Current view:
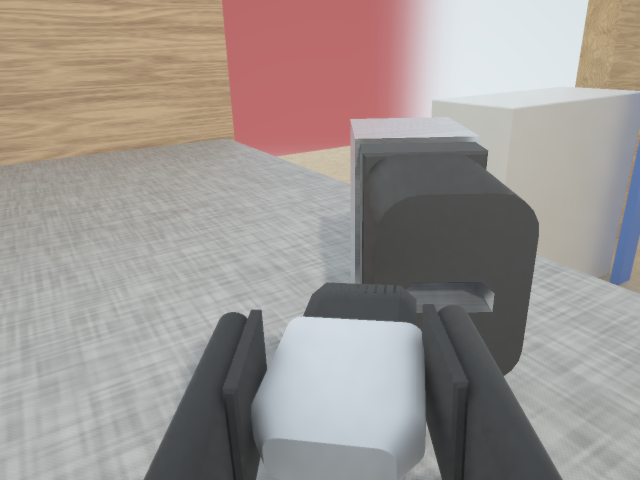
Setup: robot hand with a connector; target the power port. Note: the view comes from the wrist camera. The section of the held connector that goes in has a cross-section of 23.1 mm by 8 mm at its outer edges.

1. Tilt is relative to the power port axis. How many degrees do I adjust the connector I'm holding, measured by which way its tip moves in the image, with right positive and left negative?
-9.1°

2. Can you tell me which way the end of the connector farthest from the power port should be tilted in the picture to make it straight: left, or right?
Right

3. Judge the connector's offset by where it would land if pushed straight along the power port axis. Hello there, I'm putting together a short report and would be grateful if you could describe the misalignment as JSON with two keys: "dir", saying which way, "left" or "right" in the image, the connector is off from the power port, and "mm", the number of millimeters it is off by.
{"dir": "left", "mm": 18.9}

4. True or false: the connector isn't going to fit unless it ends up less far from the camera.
False

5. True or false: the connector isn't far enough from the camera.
True
